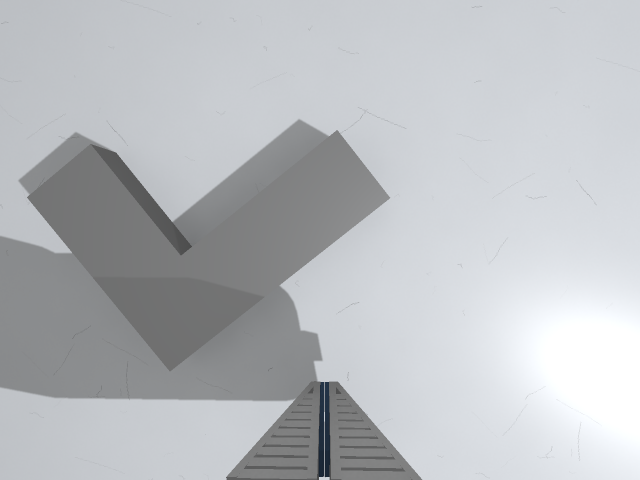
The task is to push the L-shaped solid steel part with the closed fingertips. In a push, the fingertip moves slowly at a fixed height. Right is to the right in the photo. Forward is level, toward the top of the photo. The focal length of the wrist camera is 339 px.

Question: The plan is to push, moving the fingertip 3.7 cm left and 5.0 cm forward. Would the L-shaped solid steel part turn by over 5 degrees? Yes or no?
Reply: No

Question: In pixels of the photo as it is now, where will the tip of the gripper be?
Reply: (224, 260)

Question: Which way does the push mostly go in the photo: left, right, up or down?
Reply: up

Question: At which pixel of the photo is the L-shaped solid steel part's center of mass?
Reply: (209, 243)

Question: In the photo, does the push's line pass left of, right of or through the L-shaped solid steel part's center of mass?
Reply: Through it

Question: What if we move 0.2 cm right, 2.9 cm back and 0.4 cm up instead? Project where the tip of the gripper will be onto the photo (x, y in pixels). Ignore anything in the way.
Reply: (329, 474)

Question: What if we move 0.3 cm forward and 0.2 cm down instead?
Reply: (324, 384)
